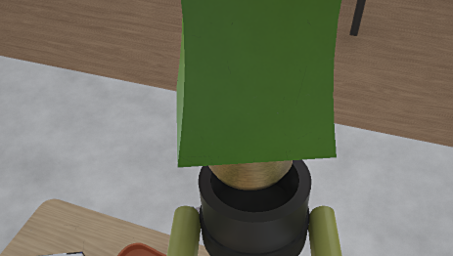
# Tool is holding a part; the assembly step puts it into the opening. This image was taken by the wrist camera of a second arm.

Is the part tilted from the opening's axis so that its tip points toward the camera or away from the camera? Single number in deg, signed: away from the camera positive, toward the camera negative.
0
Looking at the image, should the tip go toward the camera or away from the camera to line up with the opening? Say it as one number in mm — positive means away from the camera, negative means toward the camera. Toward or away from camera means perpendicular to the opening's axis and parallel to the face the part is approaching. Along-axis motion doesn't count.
5
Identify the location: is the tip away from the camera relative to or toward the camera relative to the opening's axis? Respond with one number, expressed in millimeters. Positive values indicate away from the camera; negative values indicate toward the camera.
-5
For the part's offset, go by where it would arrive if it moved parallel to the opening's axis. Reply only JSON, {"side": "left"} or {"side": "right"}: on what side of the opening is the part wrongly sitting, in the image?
{"side": "left"}
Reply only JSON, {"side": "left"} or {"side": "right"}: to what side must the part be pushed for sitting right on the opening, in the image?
{"side": "right"}
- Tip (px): [249, 163]
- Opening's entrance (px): [254, 178]
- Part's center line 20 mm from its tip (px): [250, 108]
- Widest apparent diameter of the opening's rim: 89 px
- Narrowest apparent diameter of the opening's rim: 63 px
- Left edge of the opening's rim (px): [210, 178]
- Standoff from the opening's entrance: 11 mm
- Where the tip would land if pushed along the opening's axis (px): [249, 188]
